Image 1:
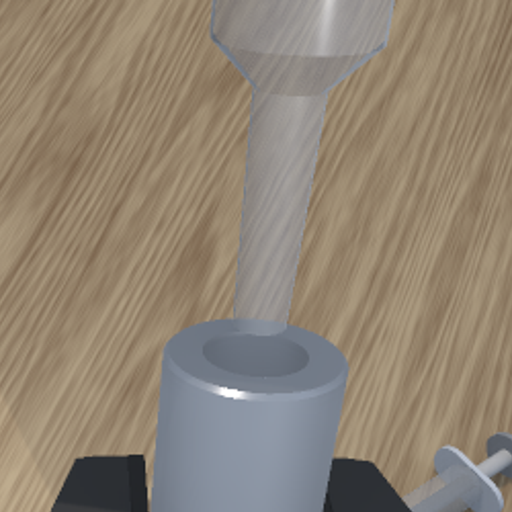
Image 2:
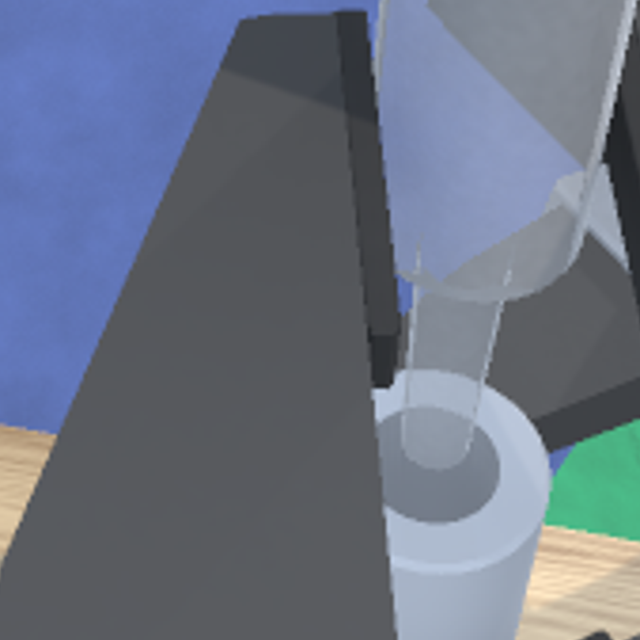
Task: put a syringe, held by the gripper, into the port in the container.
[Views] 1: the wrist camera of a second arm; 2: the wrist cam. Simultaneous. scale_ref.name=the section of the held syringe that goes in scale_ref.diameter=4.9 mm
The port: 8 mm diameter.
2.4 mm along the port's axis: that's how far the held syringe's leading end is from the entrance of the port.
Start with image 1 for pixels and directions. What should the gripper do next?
It's lined up and straight, so guide it straight in.
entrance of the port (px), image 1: [255, 353]
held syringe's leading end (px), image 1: [259, 324]
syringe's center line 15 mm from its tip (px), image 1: [286, 117]
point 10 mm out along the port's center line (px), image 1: [272, 224]
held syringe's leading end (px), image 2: [434, 440]
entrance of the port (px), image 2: [431, 463]
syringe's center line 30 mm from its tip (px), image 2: [494, 70]
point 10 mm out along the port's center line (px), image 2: [447, 359]
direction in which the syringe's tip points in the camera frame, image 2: [0.00, 0.70, 0.71]
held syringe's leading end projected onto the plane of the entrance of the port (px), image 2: [431, 463]
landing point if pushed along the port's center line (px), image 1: [255, 353]

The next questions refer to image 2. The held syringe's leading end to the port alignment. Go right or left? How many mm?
0 mm

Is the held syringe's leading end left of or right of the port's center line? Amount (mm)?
0 mm
